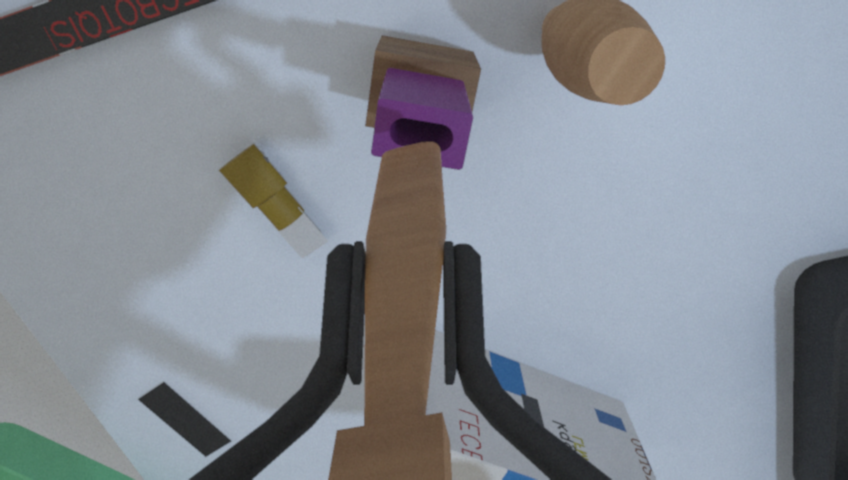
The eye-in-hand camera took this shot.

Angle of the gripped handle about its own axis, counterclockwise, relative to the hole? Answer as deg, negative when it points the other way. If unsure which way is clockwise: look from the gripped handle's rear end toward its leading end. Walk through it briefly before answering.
Across its leading end, its midline runs from (393, 154) to (428, 147)
Matched to the hole, that would run from (393, 147) to (428, 153)
So it's rolled about 22° counterclockwise
Answer: 22

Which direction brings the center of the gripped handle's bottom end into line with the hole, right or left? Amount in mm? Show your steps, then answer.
Leading end at (411, 150), hole at (421, 135)
Gap along the axis ≈ 14.4 mm
Pushed straight in, it lands at (412, 133)
Its miss has a component of 9.5 px left
Scale that way ≈ 3.82 px/mm
Offset = 9.5 / 3.82 = 2.5 mm
Answer: 2.5 mm right

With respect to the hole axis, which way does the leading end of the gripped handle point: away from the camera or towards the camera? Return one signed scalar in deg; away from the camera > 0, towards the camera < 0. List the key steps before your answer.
If it were straight, the gripped handle would be seen about 18° from end-on
It's seen about 18° from end-on
Its rear end leans 18 - 18 = 0°
Answer: 0

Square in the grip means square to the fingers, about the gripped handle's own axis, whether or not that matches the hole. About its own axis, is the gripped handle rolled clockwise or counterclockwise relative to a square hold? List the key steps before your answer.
Across its leading end, its midline runs from (393, 154) to (428, 147)
Square in the fingers, that would run from (393, 150) to (428, 150)
So it's rolled about 12° counterclockwise
Answer: Counterclockwise
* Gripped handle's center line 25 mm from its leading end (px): (408, 188)
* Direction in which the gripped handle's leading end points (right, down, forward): [0.00, -0.44, 0.90]
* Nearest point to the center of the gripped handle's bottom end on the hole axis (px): (421, 152)
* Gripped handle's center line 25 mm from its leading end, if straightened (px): (408, 188)
